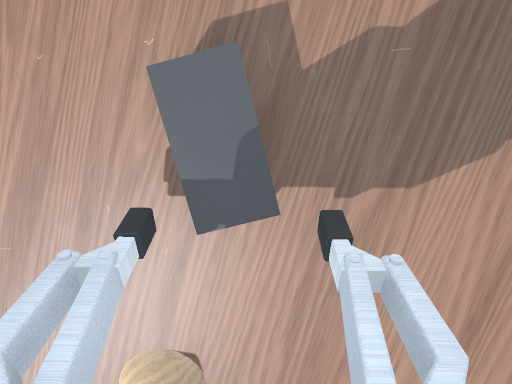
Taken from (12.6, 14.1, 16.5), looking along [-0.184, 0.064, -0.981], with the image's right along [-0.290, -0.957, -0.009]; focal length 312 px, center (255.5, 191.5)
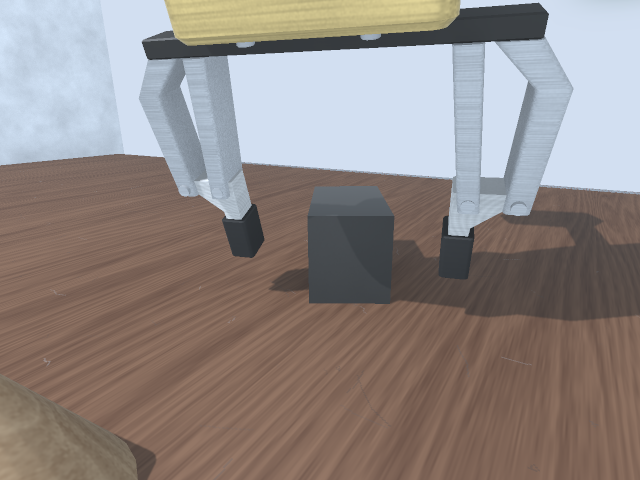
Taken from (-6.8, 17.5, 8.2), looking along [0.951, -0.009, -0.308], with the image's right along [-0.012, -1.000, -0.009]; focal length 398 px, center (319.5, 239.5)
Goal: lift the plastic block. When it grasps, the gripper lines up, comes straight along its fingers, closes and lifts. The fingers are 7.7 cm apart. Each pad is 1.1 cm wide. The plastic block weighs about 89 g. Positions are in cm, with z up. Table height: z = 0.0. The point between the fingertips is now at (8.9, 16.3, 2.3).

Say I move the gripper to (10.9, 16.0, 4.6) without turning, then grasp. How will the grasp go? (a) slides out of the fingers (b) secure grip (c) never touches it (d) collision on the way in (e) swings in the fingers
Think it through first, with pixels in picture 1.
Open fingertips: (126, 186) and (324, 188)
Their height above the table: 4.6 cm
Way in: clear.
Between the pads: nothing. They close 0.4 cm short of it.
Answer: c

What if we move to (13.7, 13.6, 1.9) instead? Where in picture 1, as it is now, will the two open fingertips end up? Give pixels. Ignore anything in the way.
(178, 102) and (349, 104)

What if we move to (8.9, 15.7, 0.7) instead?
(175, 207) and (323, 209)

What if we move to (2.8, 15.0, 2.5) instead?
(220, 325) and (374, 327)
